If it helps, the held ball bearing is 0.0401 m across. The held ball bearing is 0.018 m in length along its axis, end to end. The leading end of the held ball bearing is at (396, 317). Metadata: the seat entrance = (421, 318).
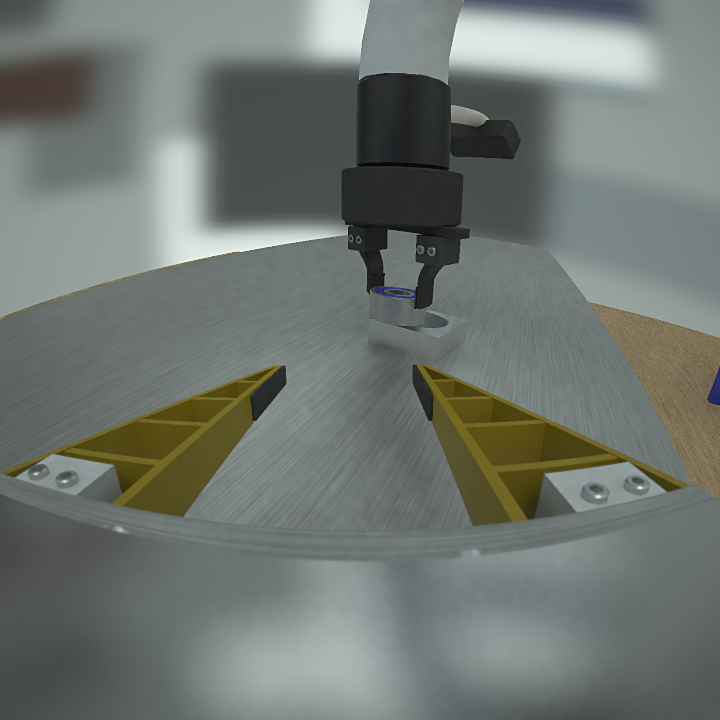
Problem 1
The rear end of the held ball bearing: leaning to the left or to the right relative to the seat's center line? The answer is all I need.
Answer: Right

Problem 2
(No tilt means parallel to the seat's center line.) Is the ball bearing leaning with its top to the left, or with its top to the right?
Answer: Top to the right

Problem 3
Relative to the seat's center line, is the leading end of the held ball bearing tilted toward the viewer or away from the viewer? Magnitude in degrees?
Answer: Toward, 2 degrees

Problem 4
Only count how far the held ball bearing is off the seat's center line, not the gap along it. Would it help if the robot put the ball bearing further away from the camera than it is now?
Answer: Yes

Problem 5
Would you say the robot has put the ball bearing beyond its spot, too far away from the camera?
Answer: No
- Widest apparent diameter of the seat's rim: 53 px
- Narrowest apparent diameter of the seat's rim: 16 px
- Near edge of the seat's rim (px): (421, 327)
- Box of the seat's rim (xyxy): [395, 311, 448, 327]
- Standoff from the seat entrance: 6.9 mm
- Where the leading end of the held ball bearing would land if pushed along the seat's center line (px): (395, 326)
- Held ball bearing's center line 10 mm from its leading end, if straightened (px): (397, 303)
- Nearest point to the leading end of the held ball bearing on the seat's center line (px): (422, 310)
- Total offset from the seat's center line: 30.5 mm
